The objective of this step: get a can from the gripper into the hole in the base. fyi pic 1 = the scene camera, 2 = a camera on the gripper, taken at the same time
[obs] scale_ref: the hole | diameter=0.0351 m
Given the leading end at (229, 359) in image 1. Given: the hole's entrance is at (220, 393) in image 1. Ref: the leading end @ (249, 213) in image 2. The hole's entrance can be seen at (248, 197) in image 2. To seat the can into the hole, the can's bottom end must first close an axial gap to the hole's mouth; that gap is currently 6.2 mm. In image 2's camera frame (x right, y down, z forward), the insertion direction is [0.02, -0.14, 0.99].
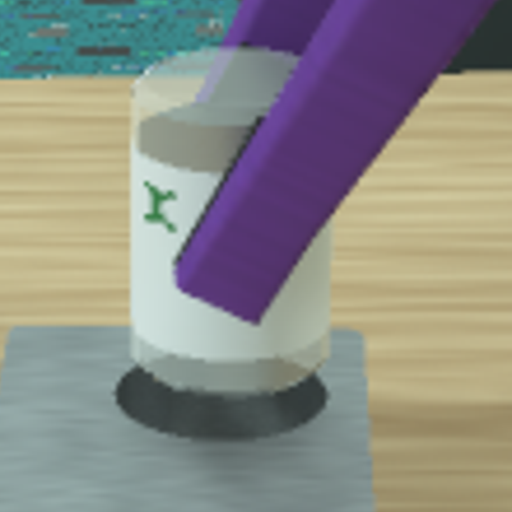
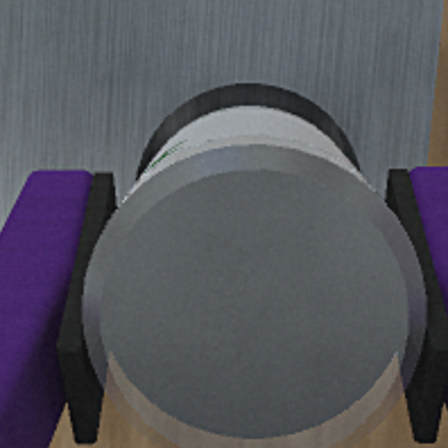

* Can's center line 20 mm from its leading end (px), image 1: (231, 249)
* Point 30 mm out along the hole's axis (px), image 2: (251, 241)
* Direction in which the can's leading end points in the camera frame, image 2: [0.03, -0.14, 0.99]
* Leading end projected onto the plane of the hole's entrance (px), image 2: (249, 205)
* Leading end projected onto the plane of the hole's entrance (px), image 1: (228, 393)
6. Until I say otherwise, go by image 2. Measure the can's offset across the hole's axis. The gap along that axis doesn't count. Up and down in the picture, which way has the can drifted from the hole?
Down
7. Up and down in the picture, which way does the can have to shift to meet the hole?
Up
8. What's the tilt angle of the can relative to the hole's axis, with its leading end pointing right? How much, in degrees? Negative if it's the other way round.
0
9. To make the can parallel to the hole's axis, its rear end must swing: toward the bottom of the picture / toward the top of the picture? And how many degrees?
0°
